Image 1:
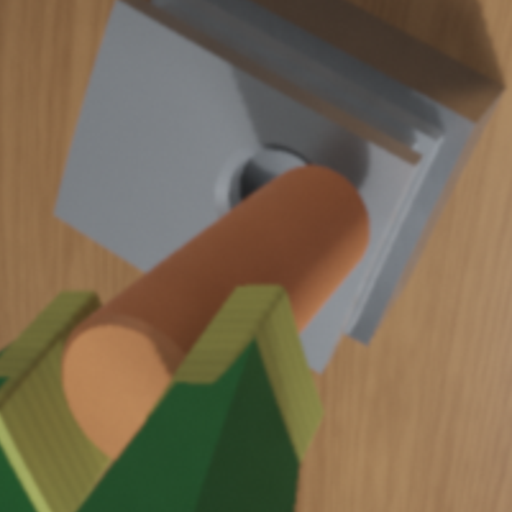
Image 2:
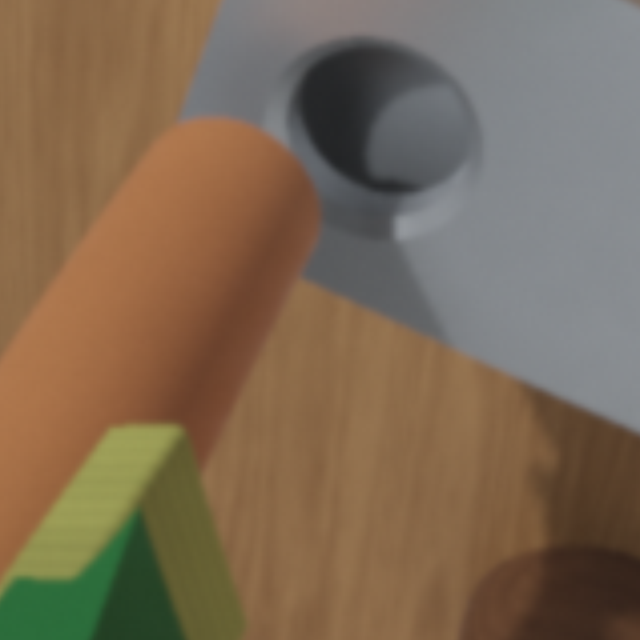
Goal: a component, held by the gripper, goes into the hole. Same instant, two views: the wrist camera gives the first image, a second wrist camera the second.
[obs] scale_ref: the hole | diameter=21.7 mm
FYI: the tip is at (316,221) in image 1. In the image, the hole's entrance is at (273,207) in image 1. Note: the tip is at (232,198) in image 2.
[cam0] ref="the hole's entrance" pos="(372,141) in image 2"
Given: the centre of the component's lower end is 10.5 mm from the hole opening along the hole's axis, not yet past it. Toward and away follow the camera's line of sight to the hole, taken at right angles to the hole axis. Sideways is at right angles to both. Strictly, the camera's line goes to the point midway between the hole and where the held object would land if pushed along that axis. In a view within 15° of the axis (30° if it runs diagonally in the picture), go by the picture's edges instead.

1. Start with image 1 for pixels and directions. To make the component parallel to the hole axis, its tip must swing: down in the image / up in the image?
Up
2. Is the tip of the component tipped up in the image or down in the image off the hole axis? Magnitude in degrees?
Down, 2°
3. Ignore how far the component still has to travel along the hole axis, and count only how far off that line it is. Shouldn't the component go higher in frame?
No
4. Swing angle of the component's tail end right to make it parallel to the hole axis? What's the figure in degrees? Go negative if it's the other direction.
-1
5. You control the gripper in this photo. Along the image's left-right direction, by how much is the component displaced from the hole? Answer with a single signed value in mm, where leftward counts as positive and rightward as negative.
-13 mm
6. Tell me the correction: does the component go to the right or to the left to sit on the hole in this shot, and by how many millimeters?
To the left, 13 millimeters
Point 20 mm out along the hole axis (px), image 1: (229,246)
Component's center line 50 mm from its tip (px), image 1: (190,341)
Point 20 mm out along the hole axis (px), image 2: (322,233)
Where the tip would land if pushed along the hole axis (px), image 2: (262,152)
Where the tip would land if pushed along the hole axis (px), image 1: (336,202)
